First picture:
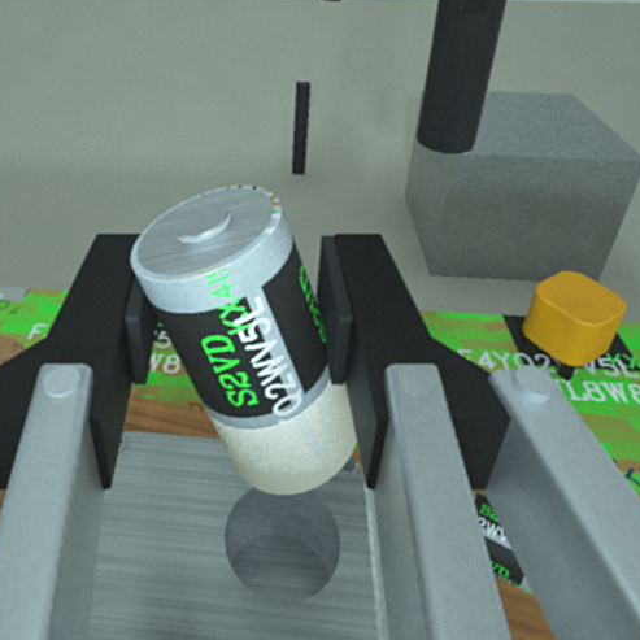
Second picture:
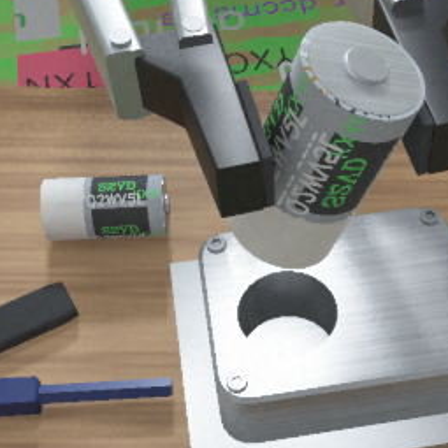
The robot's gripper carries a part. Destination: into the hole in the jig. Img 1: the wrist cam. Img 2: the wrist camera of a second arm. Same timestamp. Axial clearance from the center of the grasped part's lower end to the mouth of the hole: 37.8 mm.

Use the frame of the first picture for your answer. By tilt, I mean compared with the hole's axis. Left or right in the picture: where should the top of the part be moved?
Right

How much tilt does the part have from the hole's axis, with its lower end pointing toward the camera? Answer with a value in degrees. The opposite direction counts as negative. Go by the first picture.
1
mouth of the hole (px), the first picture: [282, 536]
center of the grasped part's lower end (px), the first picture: [294, 432]
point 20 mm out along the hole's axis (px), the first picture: [285, 484]
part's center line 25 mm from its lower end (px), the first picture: [253, 340]
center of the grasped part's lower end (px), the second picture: [281, 223]
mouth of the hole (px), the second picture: [287, 312]
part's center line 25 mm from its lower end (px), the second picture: [319, 153]
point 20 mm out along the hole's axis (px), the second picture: [286, 268]
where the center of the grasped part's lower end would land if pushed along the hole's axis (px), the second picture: [283, 311]
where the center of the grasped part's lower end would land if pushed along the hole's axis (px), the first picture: [286, 538]
